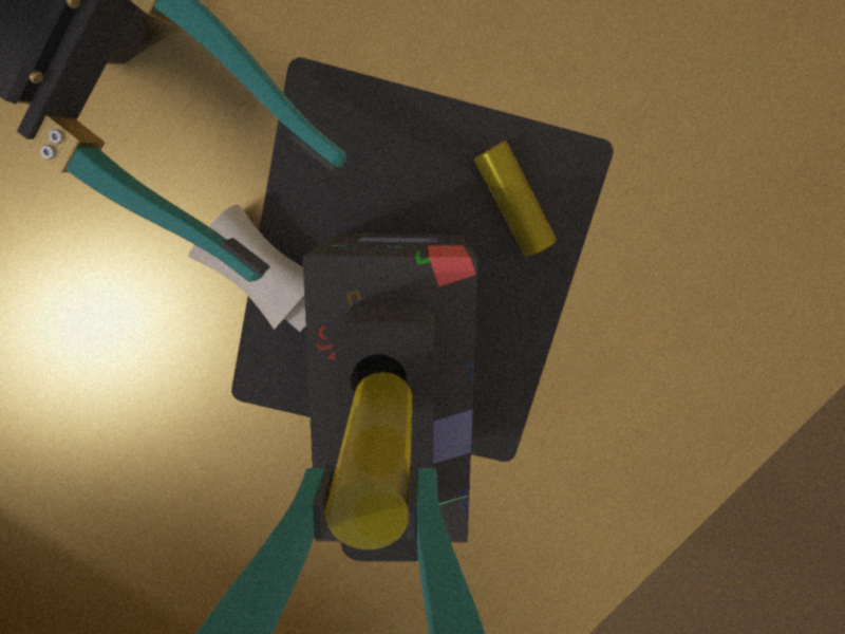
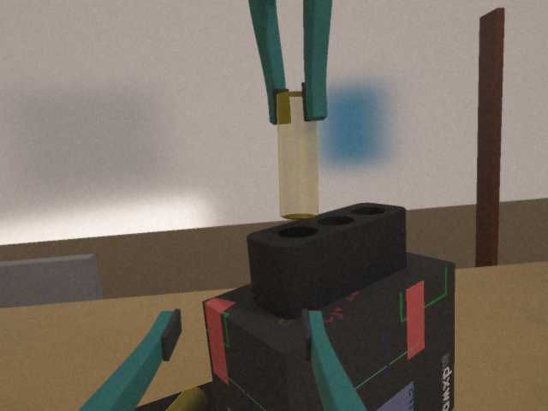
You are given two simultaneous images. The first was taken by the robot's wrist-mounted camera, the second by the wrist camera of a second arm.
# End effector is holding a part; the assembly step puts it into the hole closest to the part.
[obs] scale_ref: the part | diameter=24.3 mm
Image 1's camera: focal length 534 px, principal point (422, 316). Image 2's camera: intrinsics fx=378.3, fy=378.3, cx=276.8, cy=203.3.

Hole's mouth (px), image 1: (379, 381)
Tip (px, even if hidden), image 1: (383, 397)
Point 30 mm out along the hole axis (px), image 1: (373, 409)
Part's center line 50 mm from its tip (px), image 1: (373, 466)
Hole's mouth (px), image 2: (298, 231)
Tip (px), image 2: (299, 216)
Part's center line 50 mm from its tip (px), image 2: (297, 135)
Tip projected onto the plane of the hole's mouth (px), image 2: (300, 229)
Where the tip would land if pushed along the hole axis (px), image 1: (384, 390)
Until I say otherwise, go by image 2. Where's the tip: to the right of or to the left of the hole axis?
Right
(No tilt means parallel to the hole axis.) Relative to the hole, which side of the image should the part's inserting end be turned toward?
Right
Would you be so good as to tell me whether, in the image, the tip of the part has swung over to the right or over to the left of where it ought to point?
It has swung 3° over to the left.
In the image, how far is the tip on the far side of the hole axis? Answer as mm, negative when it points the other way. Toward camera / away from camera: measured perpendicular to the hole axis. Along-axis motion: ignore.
4.5
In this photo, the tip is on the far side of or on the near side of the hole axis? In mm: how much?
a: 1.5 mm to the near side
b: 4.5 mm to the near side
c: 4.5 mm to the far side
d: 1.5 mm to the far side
c
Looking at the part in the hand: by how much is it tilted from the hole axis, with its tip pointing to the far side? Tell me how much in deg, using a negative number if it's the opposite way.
-3
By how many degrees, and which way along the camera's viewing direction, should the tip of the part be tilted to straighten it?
3° away from the camera
